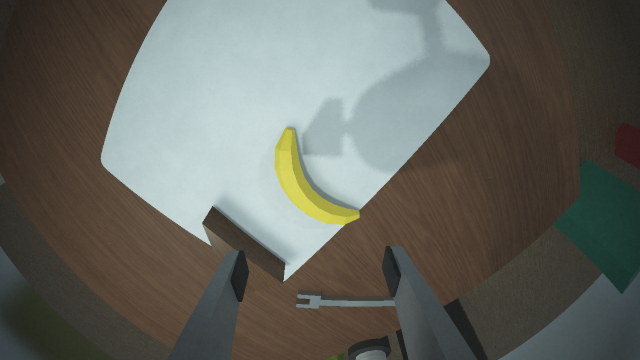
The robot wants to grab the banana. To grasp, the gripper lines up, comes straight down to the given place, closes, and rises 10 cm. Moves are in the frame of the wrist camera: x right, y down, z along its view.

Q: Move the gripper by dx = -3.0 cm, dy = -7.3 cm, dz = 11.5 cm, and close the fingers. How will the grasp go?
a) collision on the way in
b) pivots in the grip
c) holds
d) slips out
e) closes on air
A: c

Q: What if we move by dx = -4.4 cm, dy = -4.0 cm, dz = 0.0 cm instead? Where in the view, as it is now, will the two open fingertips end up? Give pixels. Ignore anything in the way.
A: [173, 185] and [300, 182]

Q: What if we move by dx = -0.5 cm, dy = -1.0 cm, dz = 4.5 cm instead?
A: [257, 227] and [361, 224]
